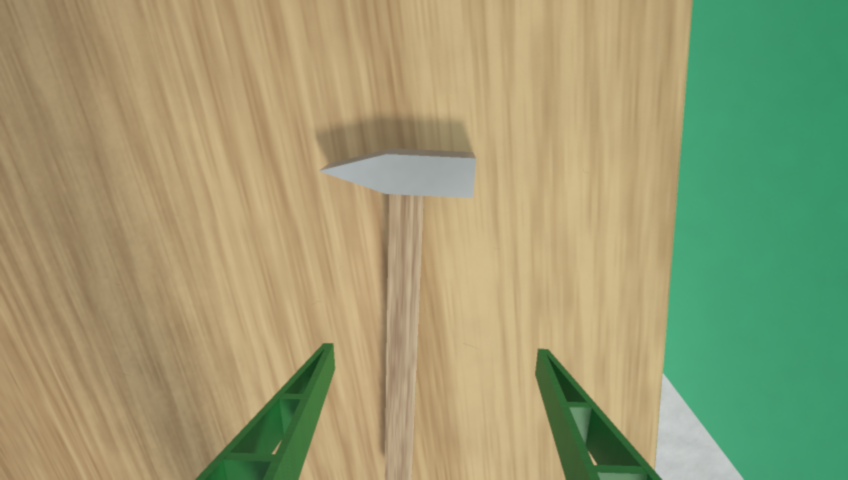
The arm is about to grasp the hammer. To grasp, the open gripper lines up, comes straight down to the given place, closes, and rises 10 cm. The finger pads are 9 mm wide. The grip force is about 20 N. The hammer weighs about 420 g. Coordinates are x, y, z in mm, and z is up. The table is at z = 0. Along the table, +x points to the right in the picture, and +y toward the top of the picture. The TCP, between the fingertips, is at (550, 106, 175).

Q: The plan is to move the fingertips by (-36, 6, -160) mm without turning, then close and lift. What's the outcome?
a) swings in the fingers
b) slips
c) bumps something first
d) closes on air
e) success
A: e

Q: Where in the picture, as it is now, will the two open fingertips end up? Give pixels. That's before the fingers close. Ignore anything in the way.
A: (333, 203) and (430, 204)

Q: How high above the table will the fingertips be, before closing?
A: 15 mm

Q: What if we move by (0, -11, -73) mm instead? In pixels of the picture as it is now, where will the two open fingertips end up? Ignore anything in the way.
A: (370, 286) and (502, 288)

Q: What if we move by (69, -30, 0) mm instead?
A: (546, 436) and (739, 442)
